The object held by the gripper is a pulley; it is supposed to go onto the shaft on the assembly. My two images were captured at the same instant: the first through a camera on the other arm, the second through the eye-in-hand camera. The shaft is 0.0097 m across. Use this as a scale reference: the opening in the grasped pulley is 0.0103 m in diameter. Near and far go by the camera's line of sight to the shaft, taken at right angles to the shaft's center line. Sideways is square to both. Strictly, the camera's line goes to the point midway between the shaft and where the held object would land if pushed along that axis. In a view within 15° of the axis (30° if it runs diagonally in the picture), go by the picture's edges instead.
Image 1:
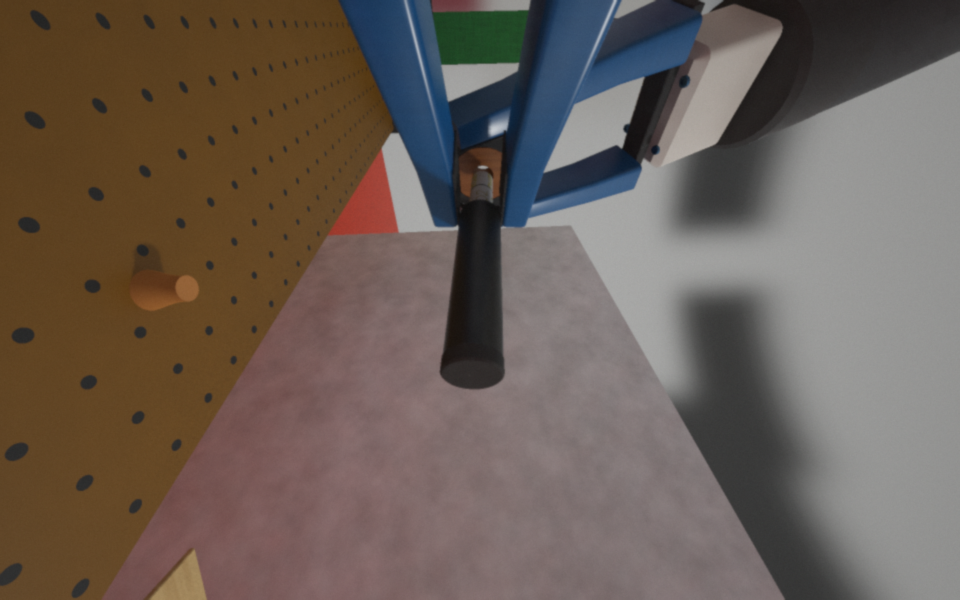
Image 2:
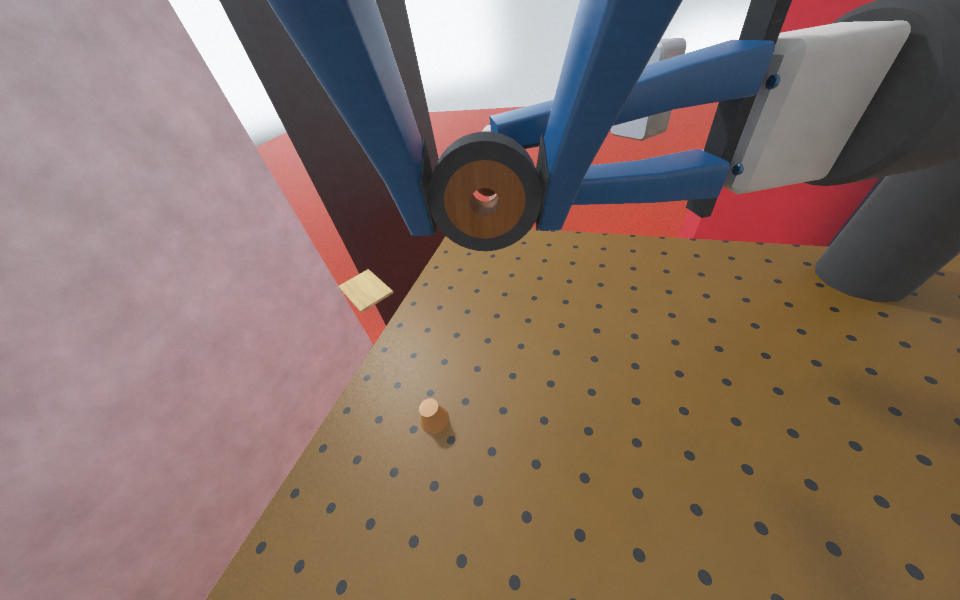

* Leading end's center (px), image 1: (482, 175)
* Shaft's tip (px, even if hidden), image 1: (482, 179)
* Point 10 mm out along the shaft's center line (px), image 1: (482, 168)
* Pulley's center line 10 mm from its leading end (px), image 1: (483, 162)
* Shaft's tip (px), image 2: (486, 186)
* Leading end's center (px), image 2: (485, 188)
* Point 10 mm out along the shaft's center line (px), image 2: (482, 196)
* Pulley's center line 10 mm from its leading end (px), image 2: (484, 199)
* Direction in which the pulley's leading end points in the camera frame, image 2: [0.03, -0.65, 0.76]
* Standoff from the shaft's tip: 3.2 mm
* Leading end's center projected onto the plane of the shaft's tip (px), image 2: (486, 185)
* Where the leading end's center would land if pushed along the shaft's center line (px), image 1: (482, 179)
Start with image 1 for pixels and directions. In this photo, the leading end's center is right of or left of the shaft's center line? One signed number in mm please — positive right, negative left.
0.2
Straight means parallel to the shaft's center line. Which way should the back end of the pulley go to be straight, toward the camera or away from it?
Away from the camera, by 8.3°.
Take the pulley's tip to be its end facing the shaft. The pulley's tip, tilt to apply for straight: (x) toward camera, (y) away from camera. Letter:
x
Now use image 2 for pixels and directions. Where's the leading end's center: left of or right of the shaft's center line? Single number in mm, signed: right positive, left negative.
-0.1
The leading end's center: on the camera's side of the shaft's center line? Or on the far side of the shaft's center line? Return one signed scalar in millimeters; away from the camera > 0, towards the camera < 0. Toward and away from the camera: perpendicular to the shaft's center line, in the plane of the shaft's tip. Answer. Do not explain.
-0.2
